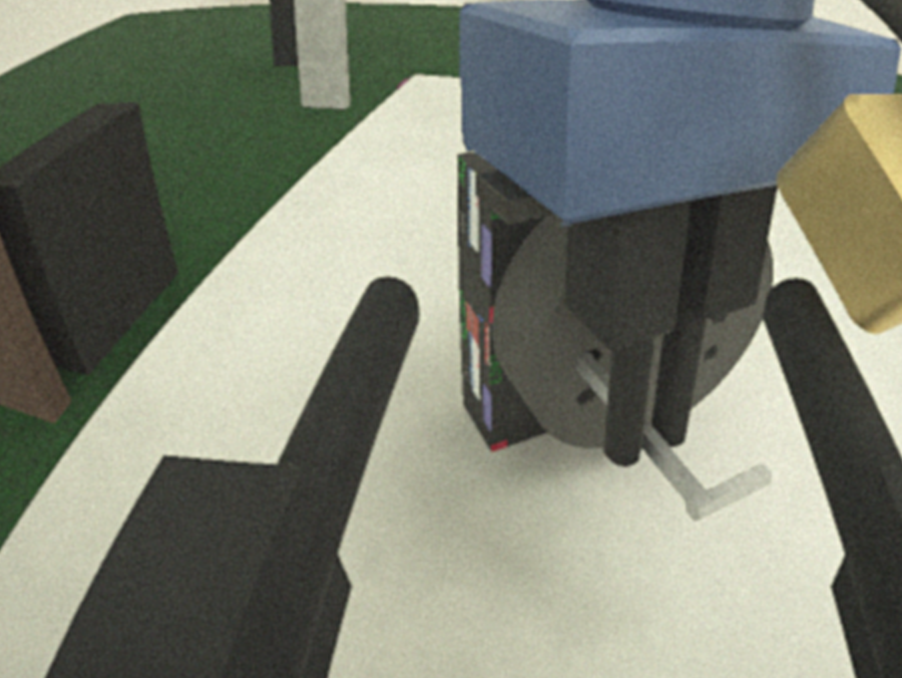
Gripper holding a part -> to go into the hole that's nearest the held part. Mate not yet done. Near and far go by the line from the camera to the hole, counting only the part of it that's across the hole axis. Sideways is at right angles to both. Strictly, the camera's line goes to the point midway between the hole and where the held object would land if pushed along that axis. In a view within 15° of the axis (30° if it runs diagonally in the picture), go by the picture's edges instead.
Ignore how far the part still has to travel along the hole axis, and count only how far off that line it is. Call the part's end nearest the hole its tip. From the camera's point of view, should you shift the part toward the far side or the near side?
The far side
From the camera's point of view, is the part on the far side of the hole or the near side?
The near side
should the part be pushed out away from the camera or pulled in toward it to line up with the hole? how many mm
pushed out away from the camera, 2.5 mm
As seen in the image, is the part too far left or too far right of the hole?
Too far left
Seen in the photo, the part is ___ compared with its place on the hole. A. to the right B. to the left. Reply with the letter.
B
